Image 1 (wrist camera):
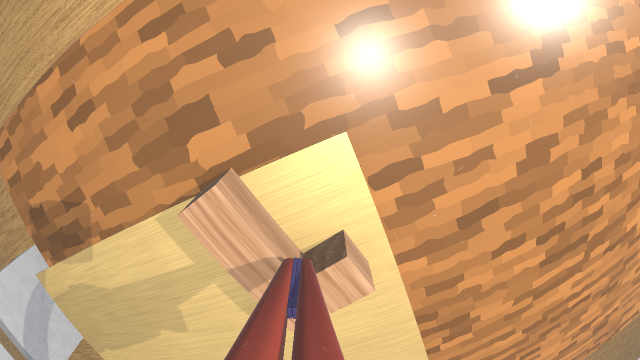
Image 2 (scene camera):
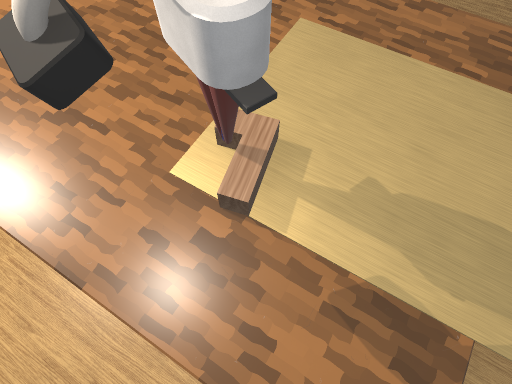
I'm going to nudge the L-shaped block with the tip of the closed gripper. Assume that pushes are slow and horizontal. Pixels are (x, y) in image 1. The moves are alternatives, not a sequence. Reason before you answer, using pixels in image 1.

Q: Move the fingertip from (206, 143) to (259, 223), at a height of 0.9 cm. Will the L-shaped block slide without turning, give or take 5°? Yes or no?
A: Center of mass: (279, 259)
Looking along the push, its line passes 0.1 cm left of the center of mass.
That leaves almost no lever to turn it.
Answer: Yes

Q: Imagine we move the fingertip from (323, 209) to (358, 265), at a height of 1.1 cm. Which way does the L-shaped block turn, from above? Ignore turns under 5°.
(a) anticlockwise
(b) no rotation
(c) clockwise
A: Center of mass: (279, 259)
Looking along the push, its line passes 3.8 cm left of the center of mass.
Pushing on the left turns it clockwise.
Answer: c

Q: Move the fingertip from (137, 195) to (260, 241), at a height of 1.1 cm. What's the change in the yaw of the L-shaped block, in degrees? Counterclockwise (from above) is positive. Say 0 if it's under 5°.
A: Center of mass: (279, 259)
Looking along the push, its line passes 0.6 cm left of the center of mass.
Pushing on the left turns it clockwise.
Answer: -29

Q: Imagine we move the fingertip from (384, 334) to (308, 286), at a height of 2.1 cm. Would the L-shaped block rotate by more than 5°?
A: Center of mass: (279, 259)
Looking along the push, its line passes 0.1 cm right of the center of mass.
That leaves almost no lever to turn it.
Answer: No

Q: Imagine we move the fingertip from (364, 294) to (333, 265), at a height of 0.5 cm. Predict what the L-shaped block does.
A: Center of mass: (279, 259)
Looking along the push, its line passes 1.8 cm right of the center of mass.
Pushing on the right turns it counterclockwise.
Answer: It slides, and turns counterclockwise by about 10° (seen from above).
